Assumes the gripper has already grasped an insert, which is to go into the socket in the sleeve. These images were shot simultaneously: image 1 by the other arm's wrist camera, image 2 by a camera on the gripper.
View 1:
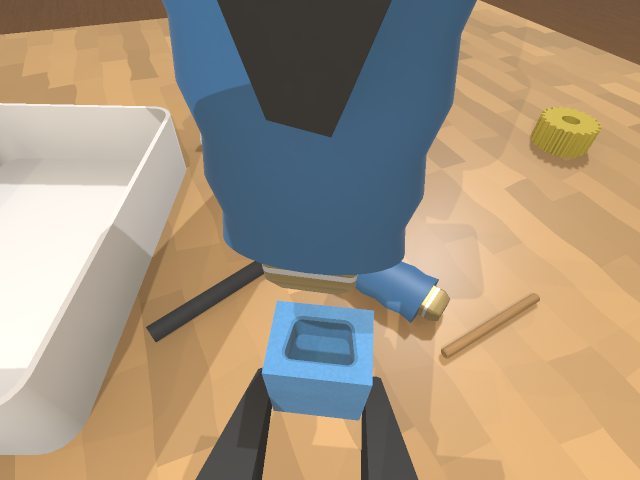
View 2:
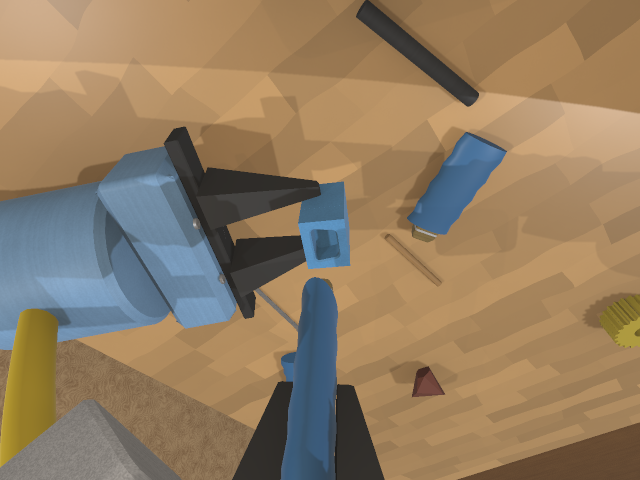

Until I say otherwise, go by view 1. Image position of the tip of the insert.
x=312, y=274

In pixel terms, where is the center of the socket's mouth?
x=321, y=340

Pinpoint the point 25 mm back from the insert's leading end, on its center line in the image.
x=312, y=172

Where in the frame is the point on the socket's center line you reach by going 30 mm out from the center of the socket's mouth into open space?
x=323, y=273

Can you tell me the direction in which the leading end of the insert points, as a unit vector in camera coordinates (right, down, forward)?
[-0.02, 0.62, 0.78]

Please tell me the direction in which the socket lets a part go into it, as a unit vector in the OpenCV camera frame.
[-0.02, 0.62, 0.78]

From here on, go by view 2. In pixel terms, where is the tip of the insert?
x=321, y=289

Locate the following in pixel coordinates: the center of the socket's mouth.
x=325, y=245

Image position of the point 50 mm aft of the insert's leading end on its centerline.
x=313, y=421

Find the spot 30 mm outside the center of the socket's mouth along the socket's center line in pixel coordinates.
x=322, y=294

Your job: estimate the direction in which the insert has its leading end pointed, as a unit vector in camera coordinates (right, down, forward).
[0.04, -0.61, 0.79]

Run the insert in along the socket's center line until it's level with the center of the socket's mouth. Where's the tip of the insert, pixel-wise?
x=324, y=242

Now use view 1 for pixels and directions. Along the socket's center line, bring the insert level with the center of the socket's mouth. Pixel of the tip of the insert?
x=313, y=339

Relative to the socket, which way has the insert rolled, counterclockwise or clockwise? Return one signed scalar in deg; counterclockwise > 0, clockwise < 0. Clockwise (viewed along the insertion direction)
-2

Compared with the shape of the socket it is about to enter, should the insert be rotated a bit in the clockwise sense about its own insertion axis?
No
